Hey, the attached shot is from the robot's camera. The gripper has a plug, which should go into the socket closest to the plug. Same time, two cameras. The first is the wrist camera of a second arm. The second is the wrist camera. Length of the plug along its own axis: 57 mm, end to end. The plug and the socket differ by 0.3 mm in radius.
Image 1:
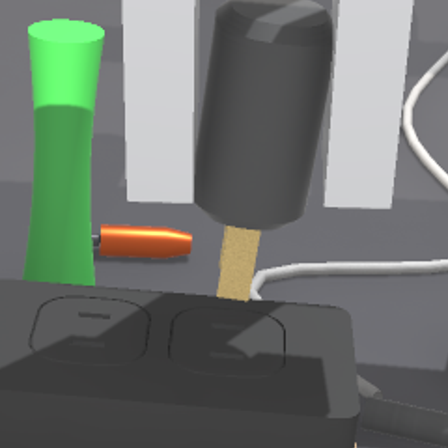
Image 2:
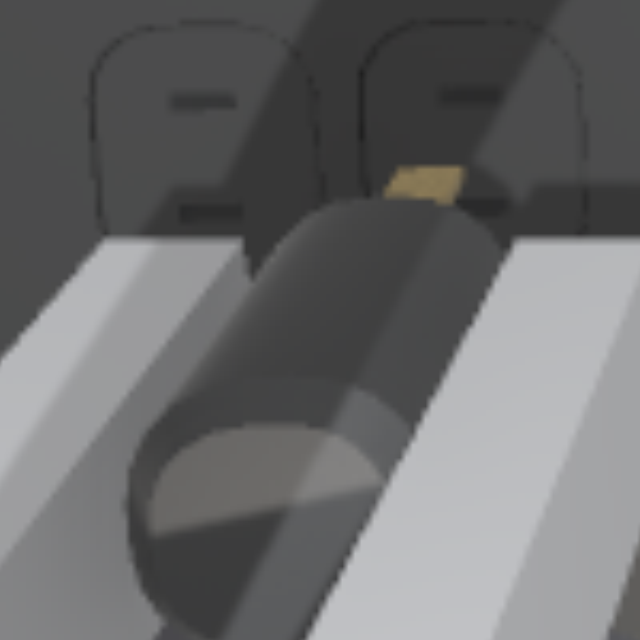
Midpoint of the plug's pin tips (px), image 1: (233, 283)
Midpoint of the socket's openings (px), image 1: (227, 341)
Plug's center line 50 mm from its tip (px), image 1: (273, 43)
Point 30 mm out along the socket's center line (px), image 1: (240, 207)
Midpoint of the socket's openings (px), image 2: (473, 152)
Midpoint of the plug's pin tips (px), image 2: (436, 231)
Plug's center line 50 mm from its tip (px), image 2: (297, 492)
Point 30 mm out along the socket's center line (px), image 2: (388, 263)
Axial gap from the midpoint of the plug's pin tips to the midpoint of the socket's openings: 14.7 mm
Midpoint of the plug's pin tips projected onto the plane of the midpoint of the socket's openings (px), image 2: (474, 178)
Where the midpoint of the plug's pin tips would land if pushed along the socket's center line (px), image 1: (227, 348)

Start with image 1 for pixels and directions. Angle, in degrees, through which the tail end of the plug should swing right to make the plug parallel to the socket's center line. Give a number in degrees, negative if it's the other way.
-4

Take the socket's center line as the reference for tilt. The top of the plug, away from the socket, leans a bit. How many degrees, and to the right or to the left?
4° to the right

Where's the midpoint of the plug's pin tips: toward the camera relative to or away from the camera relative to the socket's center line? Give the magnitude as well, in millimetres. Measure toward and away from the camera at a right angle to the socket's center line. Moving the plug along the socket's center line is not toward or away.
Toward, 3.1 mm

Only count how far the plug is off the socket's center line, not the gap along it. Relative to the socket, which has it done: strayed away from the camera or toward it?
toward
